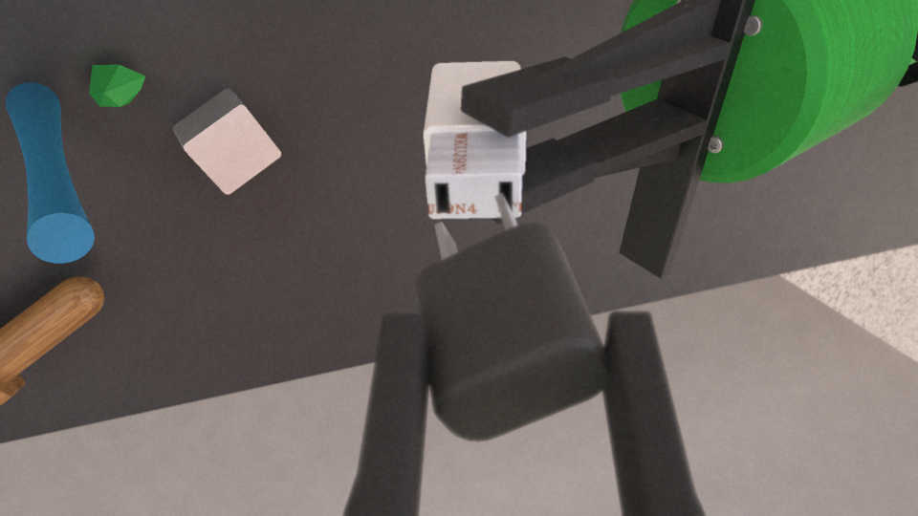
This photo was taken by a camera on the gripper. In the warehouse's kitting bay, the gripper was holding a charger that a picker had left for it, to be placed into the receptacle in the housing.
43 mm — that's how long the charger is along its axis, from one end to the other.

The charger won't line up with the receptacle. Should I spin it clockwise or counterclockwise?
Spin it 22.5° clockwise.
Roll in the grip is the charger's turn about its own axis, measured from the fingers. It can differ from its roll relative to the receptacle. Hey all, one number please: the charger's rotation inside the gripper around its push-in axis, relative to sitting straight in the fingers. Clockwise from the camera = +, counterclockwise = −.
-22.5°
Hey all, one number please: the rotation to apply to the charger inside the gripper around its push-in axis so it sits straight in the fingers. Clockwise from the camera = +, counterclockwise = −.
22.5°
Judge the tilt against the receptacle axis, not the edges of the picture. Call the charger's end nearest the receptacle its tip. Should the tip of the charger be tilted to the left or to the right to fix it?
The tip should be tilted to the right.
